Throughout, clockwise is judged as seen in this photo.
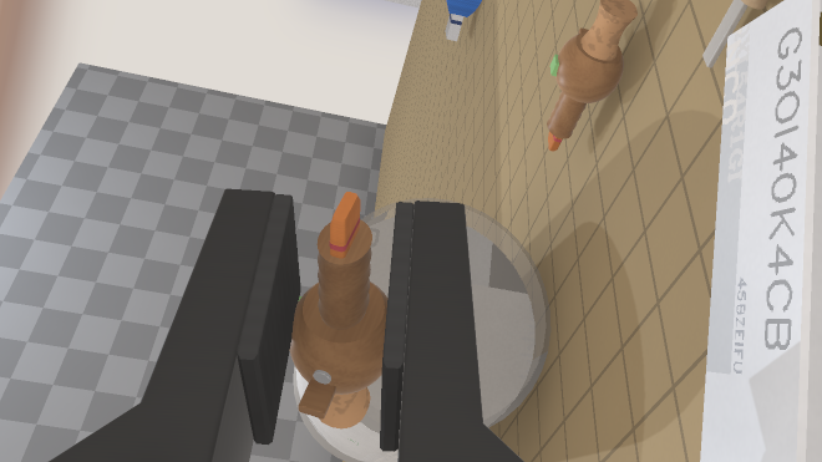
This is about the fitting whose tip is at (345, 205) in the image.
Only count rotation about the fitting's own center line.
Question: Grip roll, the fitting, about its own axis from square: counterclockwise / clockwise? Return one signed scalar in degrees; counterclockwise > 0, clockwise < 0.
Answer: -14
